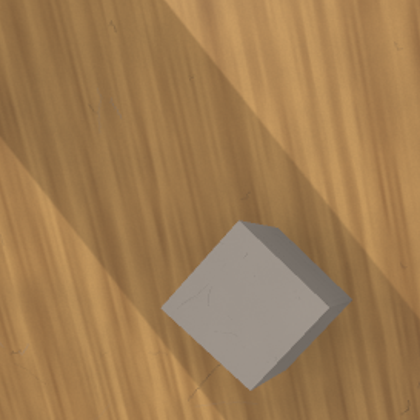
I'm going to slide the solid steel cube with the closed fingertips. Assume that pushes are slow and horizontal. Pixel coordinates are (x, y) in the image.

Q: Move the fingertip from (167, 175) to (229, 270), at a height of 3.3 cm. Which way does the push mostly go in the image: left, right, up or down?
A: down

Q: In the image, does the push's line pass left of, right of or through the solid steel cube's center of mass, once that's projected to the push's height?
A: Through it

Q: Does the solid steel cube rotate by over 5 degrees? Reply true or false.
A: false
